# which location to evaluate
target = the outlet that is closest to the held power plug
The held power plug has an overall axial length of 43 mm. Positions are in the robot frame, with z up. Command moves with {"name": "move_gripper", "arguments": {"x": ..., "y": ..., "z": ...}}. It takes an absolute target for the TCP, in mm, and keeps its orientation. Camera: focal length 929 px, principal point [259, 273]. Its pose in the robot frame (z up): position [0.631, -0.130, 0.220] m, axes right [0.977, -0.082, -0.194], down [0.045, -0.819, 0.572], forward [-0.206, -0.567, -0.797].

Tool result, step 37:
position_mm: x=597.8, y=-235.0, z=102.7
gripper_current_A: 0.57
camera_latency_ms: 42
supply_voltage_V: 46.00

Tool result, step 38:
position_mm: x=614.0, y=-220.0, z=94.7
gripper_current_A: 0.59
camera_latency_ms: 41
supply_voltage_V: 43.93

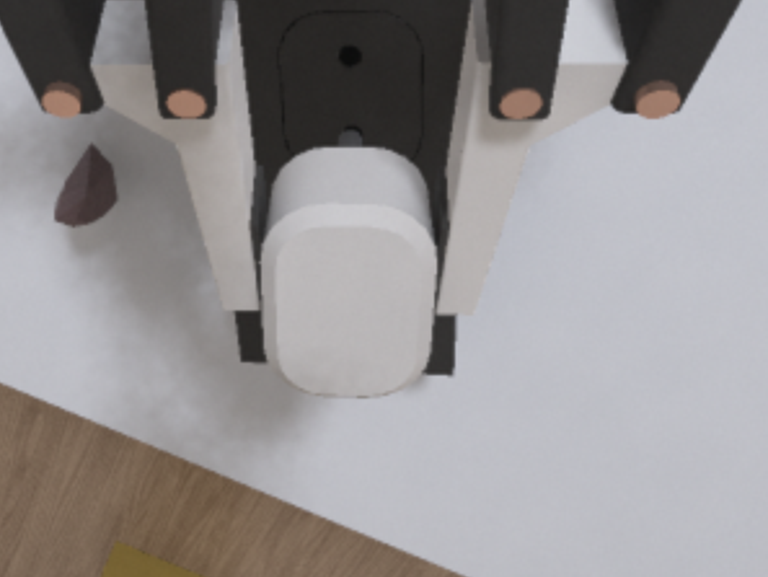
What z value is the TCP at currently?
94.7
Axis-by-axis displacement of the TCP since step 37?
x=16.2, y=15.0, z=-8.0
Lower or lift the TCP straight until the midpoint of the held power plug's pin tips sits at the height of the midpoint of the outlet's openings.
{"name": "move_gripper", "arguments": {"x": 614.0, "y": -220.0, "z": 55.8}}
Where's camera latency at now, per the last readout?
41 ms
